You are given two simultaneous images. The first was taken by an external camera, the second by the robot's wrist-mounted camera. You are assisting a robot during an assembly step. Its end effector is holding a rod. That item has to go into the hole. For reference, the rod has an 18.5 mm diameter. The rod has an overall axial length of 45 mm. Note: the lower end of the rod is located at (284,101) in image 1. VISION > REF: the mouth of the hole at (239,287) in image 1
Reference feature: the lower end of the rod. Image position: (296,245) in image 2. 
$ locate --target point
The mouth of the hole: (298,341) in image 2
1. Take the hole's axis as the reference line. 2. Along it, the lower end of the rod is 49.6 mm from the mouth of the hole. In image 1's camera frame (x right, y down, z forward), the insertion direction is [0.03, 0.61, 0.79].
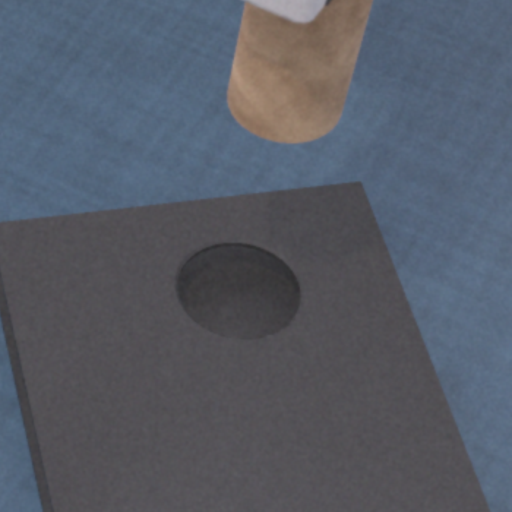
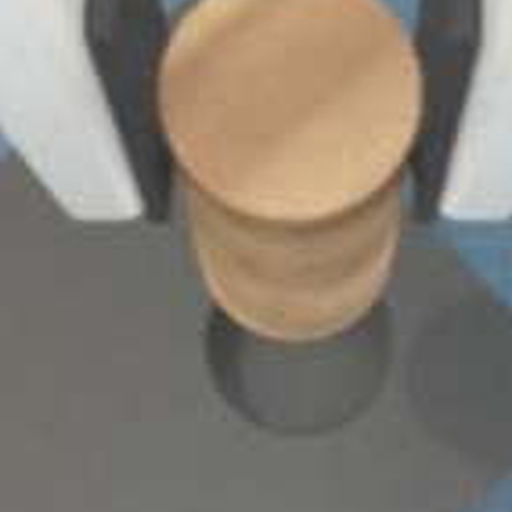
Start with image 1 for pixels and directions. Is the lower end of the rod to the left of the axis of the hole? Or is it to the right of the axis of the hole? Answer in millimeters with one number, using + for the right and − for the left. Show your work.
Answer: Tip at (284,101), hole at (239,287)
Gap along the axis ≈ 49.6 mm
Pushed straight in, it lands at (241,287)
Its miss has a component of 1.6 px to the right
Scale that way ≈ 5.55 px/mm
Offset = 1.6 / 5.55 = 0.3 mm
So: 0.3
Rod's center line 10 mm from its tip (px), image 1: (295,57)
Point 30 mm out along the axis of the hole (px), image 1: (264,180)
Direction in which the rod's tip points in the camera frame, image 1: [0.03, 0.61, 0.80]
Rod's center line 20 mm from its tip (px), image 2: (293,188)
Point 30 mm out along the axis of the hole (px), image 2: (296,287)
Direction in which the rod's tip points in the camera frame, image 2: [0.00, 0.16, 0.99]
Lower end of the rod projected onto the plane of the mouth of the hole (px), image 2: (300,343)
